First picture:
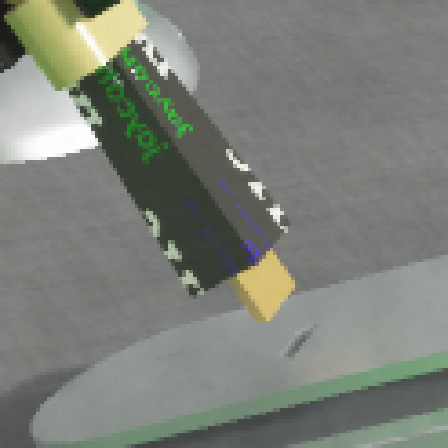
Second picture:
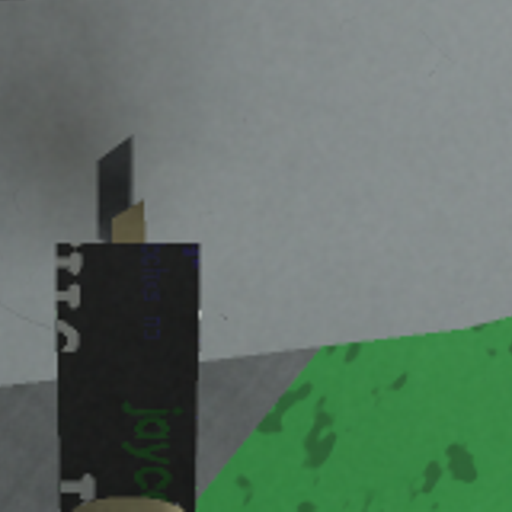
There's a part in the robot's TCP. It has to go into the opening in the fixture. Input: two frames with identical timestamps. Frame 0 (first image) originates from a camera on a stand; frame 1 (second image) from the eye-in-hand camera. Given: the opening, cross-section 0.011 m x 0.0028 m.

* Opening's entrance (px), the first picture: (297, 341)
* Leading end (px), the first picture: (274, 307)
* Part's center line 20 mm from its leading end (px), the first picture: (179, 169)
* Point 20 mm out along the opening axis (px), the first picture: (230, 194)
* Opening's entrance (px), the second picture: (115, 198)
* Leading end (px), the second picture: (128, 255)
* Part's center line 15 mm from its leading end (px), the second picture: (128, 383)
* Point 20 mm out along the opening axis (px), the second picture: (168, 353)
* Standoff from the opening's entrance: 5 mm
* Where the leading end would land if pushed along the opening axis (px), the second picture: (114, 216)
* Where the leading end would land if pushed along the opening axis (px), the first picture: (292, 347)
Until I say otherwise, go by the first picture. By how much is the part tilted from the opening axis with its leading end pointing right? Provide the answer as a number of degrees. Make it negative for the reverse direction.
10
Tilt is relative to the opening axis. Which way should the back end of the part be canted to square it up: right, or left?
It should be canted right.
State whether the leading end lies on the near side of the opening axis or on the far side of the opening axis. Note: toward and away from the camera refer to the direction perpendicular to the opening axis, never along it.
Near side
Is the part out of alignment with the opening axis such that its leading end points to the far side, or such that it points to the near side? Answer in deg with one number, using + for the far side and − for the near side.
-4
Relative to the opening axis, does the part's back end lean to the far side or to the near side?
Far side
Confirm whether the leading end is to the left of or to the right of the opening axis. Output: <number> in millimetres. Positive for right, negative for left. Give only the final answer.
-1
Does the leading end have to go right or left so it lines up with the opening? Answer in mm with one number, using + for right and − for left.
1
